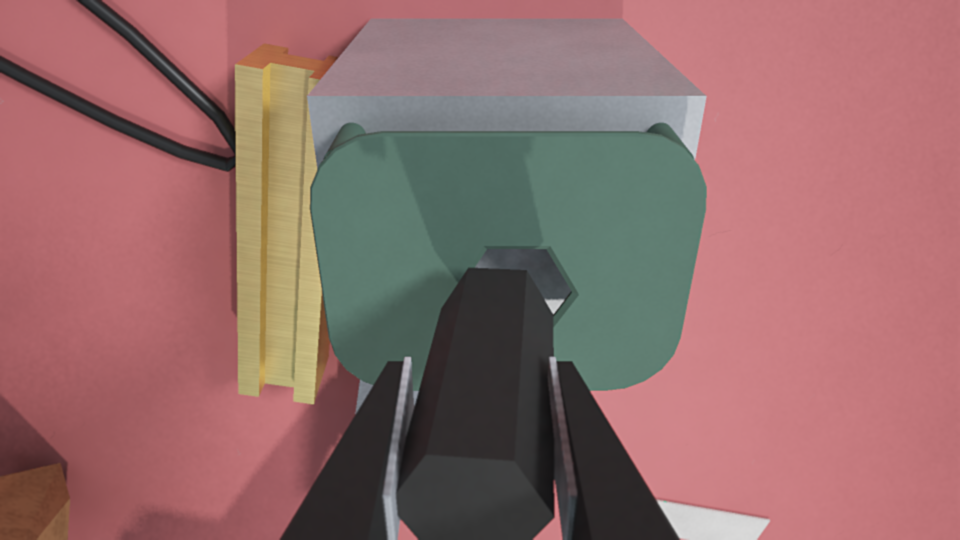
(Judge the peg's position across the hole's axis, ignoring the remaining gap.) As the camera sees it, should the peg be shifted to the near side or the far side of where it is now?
the far side

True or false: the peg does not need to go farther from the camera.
False

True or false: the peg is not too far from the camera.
True

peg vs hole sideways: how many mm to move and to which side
3.4 mm, right

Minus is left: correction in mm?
3.4 mm

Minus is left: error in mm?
-3.4 mm

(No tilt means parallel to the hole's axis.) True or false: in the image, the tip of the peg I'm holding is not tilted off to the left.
True

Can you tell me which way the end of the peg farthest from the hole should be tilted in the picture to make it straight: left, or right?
Right

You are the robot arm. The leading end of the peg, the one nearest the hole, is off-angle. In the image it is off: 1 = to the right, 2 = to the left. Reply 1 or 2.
1

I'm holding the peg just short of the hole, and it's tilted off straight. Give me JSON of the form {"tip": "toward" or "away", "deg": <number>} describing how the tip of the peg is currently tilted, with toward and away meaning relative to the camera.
{"tip": "away", "deg": 2}

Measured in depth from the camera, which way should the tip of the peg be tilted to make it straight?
Toward the camera

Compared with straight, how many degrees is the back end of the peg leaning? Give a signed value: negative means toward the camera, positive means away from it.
-2°
